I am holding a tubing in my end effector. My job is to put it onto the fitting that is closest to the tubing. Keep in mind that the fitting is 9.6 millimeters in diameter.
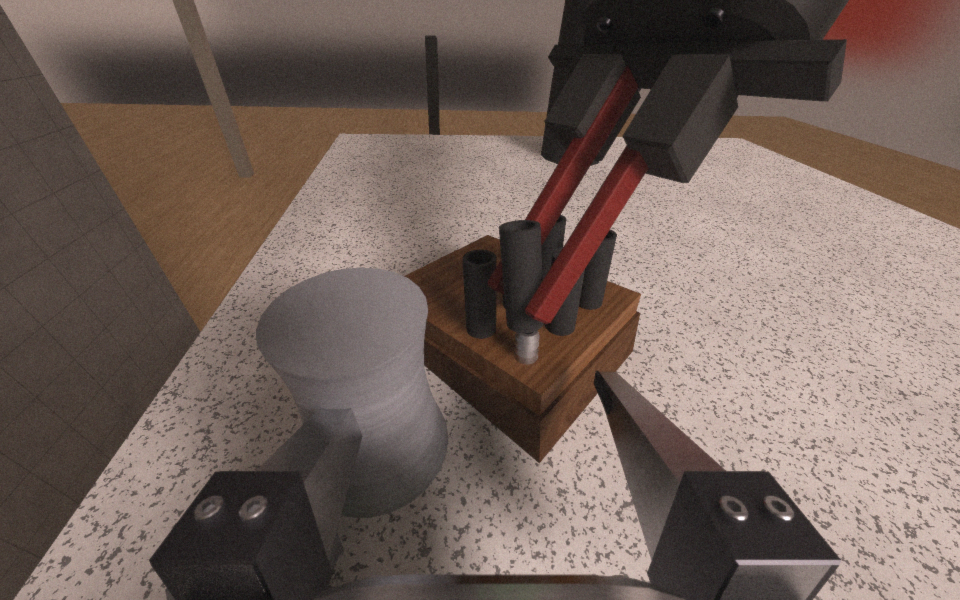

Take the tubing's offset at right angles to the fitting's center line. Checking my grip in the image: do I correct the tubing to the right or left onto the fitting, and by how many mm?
Right, 1.1 mm

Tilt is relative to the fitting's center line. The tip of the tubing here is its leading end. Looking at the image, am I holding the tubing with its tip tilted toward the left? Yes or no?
No

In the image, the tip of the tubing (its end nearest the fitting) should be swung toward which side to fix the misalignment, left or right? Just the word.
left

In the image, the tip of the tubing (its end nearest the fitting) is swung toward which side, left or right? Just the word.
right

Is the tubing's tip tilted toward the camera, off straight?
Yes.

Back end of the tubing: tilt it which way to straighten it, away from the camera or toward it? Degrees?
Toward the camera, 8°

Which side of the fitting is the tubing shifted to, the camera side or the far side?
The camera side, 4.9 mm.
